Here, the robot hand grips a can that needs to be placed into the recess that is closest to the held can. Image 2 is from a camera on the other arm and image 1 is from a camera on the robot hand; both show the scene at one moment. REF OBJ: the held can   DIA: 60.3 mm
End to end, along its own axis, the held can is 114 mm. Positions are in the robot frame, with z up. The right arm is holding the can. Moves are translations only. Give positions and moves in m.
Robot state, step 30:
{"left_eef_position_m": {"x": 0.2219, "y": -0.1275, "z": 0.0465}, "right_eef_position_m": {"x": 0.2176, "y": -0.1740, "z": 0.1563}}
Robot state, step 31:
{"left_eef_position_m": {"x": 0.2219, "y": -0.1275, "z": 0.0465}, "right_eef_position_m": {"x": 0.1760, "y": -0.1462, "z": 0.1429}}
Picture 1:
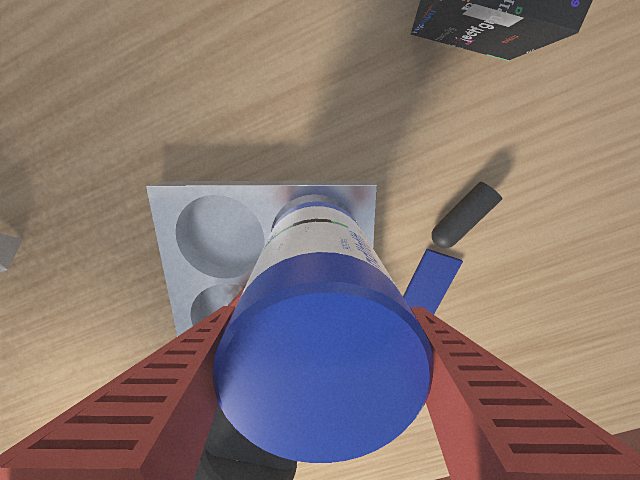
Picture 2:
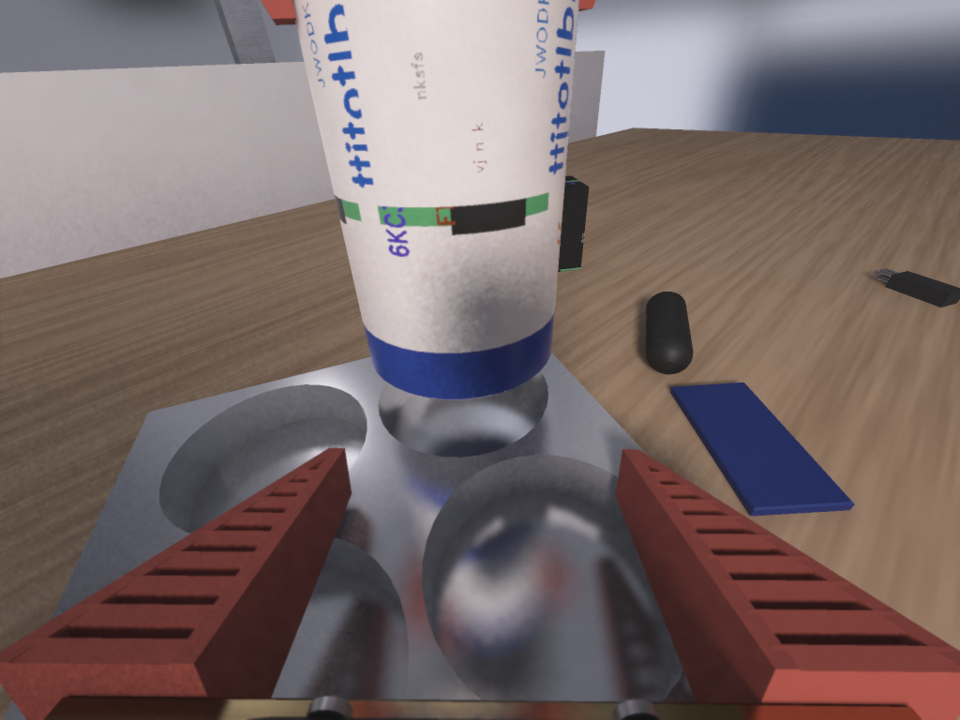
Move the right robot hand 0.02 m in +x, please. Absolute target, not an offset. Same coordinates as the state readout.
{"x": 0.1960, "y": -0.1462, "z": 0.1429}

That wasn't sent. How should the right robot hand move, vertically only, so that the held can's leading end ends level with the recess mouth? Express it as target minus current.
{"x": 0.0000, "y": 0.0000, "z": -0.0184}
